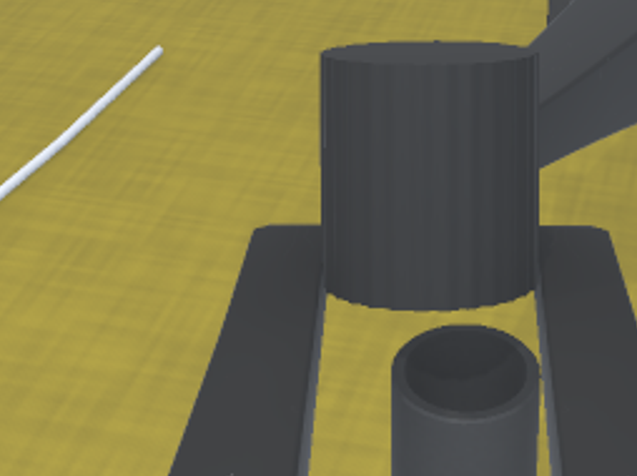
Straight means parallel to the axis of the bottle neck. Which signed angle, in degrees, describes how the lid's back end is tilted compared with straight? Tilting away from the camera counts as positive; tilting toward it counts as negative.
+22°
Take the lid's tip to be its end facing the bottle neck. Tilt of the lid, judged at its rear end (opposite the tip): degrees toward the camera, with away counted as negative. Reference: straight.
-22°
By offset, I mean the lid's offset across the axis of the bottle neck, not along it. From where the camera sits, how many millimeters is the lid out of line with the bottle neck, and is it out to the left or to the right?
3 mm, to the left
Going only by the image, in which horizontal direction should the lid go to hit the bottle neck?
Rightward
